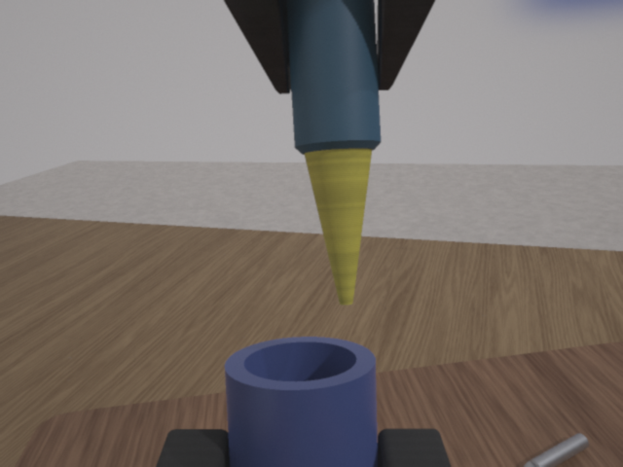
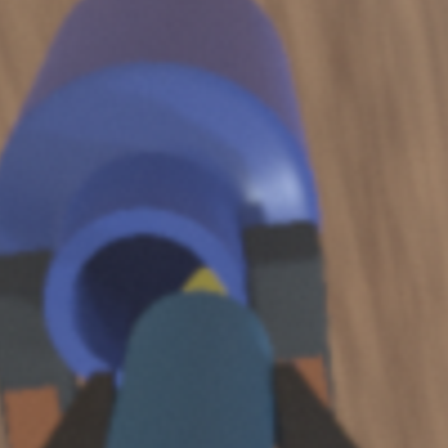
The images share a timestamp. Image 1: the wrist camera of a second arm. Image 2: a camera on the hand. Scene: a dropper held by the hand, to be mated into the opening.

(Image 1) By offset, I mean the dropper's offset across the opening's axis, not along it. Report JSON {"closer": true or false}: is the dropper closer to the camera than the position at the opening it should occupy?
{"closer": false}

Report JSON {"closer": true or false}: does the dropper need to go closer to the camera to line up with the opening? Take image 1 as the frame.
{"closer": true}

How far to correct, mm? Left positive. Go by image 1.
7.0 mm

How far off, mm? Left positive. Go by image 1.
-7.0 mm

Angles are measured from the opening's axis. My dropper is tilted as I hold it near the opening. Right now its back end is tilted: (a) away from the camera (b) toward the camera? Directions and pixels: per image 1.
a
